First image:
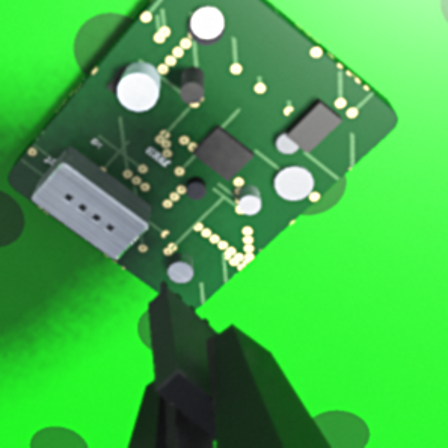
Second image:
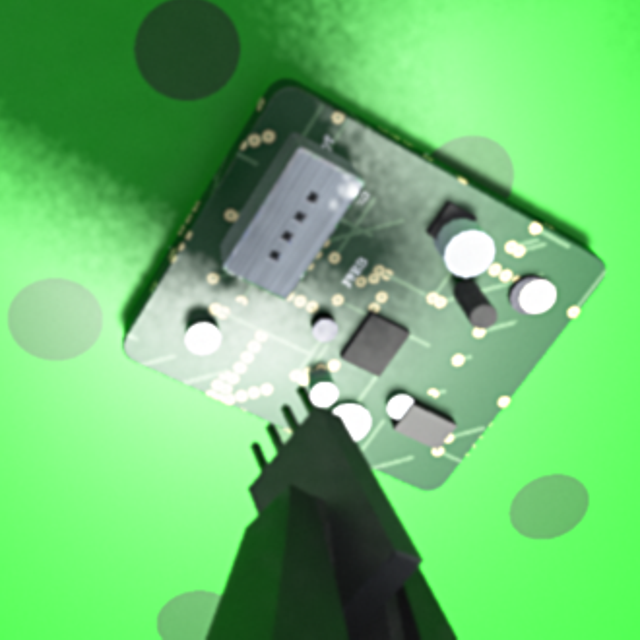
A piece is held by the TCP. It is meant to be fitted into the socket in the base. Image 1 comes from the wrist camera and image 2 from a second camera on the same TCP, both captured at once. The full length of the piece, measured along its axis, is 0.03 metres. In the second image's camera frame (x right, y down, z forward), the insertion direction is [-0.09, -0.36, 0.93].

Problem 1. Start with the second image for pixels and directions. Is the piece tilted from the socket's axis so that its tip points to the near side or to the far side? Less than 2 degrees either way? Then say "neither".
Near side

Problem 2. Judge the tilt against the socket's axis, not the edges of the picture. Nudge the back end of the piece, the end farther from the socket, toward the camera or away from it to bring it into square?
Toward the camera

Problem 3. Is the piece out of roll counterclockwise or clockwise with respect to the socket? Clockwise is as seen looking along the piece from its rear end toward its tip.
Clockwise

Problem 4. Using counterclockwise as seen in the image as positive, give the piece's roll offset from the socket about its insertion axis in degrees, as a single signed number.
-6

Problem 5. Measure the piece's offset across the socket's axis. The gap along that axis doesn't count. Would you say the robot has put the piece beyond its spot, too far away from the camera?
Yes
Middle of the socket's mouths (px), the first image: (89,213)
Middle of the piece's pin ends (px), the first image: (184,302)
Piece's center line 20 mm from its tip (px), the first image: (197,368)
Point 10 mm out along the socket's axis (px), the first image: (80,242)
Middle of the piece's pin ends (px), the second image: (277,416)
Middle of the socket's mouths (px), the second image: (293,227)
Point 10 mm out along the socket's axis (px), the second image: (304,257)
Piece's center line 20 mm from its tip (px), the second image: (331,530)
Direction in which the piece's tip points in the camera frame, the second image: [-0.27, -0.44, 0.86]
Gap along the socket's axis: 17 mm
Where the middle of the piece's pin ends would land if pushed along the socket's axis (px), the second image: (263,351)
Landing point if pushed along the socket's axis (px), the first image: (187,248)

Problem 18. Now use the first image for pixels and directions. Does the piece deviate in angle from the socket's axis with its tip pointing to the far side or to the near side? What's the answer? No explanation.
Far side

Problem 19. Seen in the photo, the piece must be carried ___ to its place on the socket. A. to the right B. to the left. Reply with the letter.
B

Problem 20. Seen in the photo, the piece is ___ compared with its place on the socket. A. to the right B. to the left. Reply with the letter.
A
